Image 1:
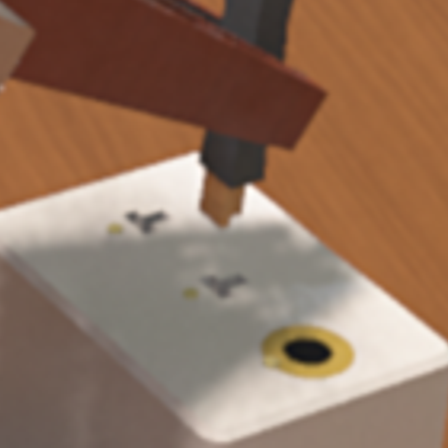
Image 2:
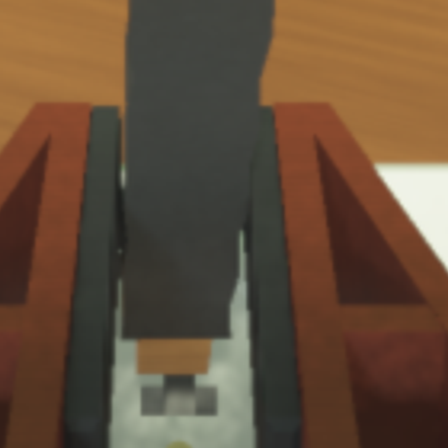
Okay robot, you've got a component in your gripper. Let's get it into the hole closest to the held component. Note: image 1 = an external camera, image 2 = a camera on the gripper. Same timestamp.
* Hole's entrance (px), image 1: [227, 283]
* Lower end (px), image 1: [223, 215]
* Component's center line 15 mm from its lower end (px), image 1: [240, 110]
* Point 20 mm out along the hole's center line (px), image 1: [240, 144]
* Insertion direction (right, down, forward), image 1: [-0.07, 0.85, 0.52]
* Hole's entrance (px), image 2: [179, 379]
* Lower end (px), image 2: [171, 341]
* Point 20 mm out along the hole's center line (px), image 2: [179, 262]
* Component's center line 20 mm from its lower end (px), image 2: [182, 196]
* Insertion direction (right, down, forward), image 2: [0.00, 0.57, 0.82]
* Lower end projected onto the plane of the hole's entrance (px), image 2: [171, 395]
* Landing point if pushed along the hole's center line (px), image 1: [217, 283]
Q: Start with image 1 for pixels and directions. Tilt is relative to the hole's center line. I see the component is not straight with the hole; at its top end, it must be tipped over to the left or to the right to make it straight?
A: It must be tipped to the left.
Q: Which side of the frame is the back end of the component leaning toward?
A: Right
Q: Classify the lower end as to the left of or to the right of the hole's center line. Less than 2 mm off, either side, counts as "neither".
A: neither
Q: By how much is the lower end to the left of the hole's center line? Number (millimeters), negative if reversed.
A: 1.2
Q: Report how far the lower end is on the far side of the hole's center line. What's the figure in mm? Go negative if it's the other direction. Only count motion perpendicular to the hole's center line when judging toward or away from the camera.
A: -0.3
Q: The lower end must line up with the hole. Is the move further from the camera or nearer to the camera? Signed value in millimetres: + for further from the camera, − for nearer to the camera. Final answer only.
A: 0.3
